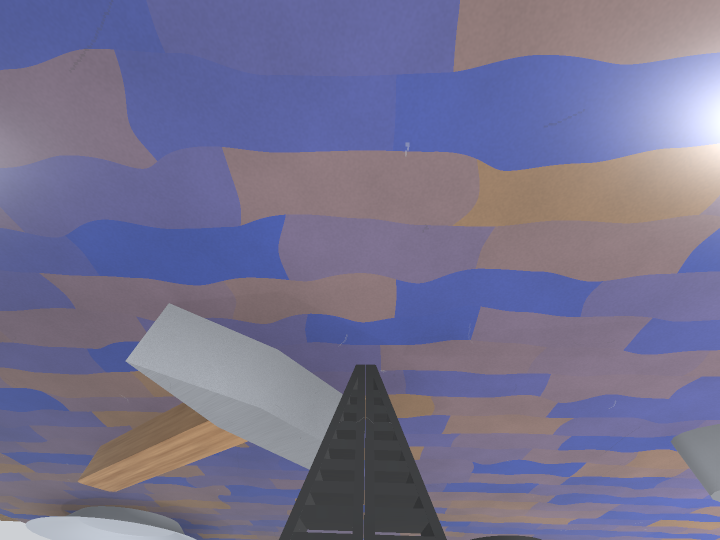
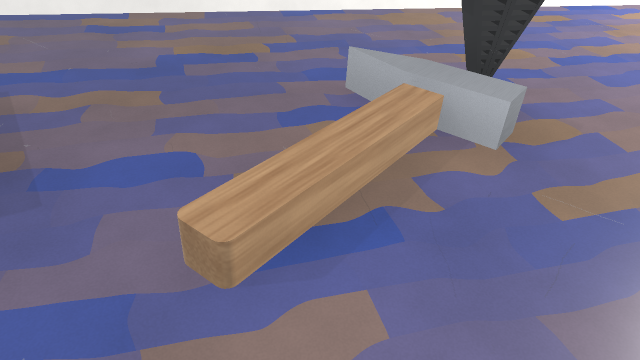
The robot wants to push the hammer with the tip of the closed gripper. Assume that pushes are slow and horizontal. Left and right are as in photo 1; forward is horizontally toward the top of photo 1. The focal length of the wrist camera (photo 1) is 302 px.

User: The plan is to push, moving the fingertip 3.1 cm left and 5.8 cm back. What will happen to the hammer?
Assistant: It slides, and turns clockwise by about 40° (seen from above).
